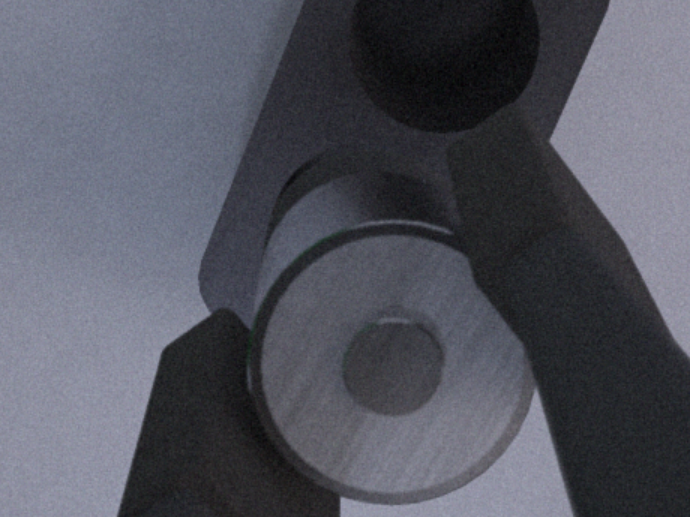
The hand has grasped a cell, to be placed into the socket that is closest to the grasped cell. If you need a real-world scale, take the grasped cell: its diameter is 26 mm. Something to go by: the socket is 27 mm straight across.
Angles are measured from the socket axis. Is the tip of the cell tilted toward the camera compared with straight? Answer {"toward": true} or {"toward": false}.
{"toward": false}
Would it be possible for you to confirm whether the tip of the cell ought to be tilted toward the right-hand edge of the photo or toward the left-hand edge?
It ought to be tilted toward the right-hand edge.
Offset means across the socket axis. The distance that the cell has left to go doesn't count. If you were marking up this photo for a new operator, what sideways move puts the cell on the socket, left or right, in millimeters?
Left, 1 mm
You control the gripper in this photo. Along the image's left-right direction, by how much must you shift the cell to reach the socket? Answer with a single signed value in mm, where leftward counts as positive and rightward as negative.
+1 mm
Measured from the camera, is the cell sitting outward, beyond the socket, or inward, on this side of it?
Inward
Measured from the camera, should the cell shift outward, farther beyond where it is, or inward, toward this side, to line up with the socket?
Outward
